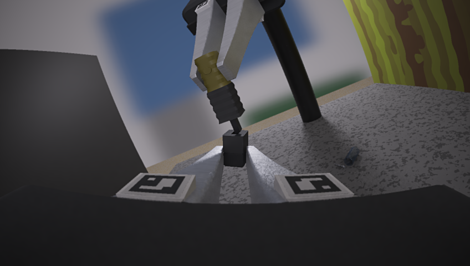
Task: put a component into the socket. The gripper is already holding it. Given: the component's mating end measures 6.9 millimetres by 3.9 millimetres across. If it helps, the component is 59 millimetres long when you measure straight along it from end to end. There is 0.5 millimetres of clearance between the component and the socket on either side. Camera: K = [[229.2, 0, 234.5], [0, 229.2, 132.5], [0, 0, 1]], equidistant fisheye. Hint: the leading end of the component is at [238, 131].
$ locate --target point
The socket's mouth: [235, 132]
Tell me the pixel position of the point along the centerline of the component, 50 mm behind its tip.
[210, 67]
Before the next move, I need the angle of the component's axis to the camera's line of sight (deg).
75°
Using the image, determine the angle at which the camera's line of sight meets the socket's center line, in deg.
76°
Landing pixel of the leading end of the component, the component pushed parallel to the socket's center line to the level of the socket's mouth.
[238, 133]
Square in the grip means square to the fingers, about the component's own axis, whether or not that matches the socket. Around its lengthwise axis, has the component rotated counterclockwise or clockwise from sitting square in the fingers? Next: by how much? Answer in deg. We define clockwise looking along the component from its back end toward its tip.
Unclear from this view: somewhere between 14° clockwise and 35° counterclockwise. I'd look again from closer, or from another side.
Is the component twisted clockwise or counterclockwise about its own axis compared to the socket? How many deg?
Unclear from this view: probably between 8° clockwise and 41° counterclockwise. A closer look or another angle would help.
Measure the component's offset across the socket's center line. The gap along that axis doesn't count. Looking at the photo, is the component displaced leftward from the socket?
No
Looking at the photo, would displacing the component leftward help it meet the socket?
Yes
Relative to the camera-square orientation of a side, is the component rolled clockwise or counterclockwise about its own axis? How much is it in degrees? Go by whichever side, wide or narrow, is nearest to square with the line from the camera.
Hard to tell from this view: somewhere between 45° clockwise and 4° counterclockwise. I'd look again from closer, or from another side.
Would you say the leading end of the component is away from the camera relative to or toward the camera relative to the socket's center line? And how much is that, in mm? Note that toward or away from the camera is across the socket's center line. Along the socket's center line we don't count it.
Unclear from this view: probably between 6.0 mm toward and 7.0 mm away. I'd look again from closer, or from another side.
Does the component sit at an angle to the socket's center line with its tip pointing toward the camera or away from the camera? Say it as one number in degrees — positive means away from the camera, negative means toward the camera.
2
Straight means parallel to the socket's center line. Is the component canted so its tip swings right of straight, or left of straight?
Right
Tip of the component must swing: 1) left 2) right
1
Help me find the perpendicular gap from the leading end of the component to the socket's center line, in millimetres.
3.4 mm
